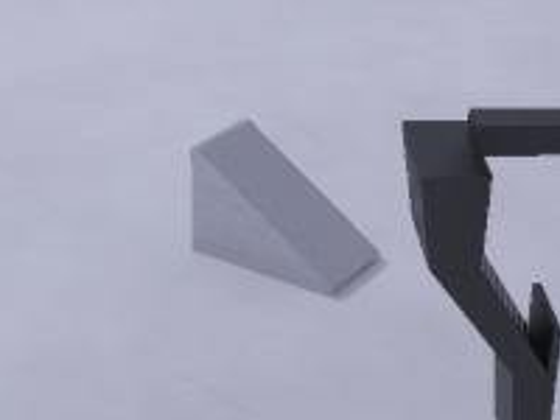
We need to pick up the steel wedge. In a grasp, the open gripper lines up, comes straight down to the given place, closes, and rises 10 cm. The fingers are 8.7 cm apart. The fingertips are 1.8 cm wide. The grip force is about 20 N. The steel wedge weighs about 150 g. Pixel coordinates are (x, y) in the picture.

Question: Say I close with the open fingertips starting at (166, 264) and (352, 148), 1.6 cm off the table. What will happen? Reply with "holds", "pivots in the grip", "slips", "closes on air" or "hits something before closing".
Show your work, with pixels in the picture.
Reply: Way in: clear.
The fingers overlap it by 1.2 cm from their tips.
Width at the pads: 2.4 cm
Once gripped, the pads press on it head-on.
Weight: about 150 g
Center of mass: (266, 214), 0.0 cm horizontally from the middle of where it's gripped
The pads can hold that.
Answer: holds
